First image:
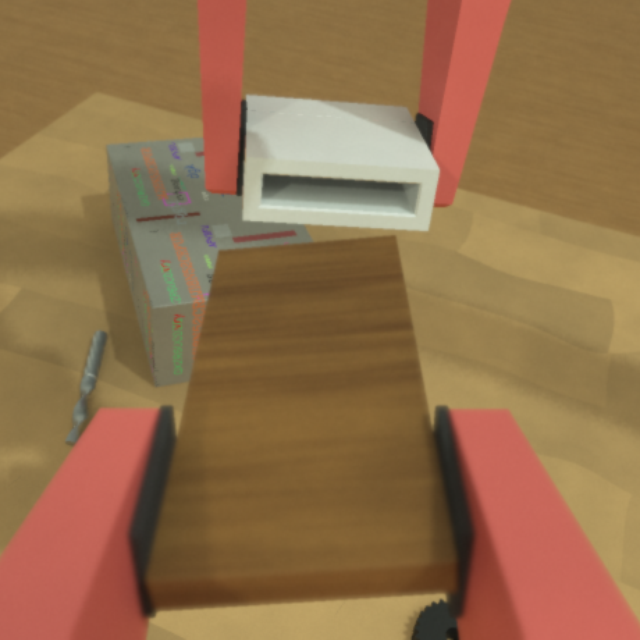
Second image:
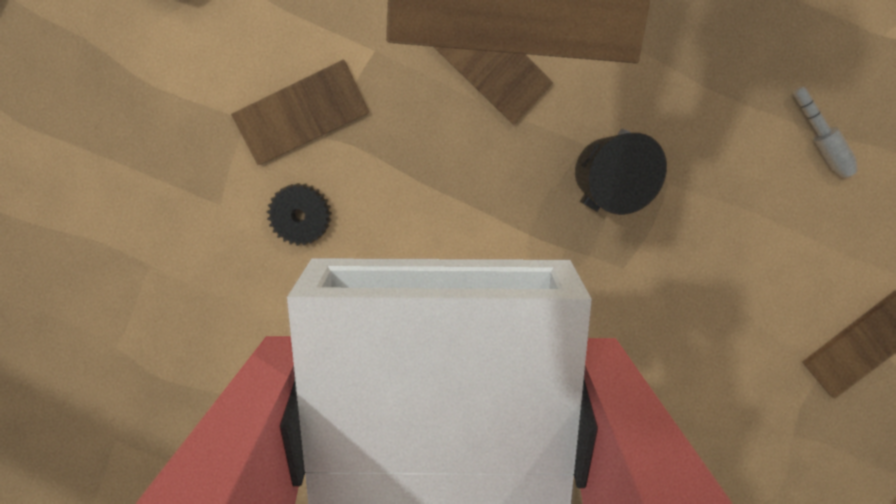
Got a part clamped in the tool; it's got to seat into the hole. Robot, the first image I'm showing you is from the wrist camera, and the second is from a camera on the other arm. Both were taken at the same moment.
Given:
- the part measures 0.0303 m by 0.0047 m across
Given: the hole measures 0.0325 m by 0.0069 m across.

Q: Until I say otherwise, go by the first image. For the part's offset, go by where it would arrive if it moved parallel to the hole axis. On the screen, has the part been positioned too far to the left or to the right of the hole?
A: It has been positioned too far to the left.
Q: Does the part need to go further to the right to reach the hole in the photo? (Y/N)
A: Y
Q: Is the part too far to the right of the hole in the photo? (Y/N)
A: N
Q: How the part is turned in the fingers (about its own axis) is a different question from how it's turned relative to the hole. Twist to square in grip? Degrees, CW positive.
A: +6°
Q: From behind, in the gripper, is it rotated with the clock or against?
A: against
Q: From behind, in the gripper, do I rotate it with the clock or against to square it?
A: with
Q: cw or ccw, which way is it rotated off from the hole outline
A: ccw
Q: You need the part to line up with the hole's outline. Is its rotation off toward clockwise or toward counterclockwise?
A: It's off toward counterclockwise.
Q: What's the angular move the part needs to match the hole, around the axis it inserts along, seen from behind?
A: 11 degrees clockwise
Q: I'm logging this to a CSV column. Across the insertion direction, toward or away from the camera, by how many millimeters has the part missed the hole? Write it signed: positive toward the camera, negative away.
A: 4
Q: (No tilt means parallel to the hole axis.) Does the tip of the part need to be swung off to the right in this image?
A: No.
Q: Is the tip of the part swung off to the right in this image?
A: Yes.
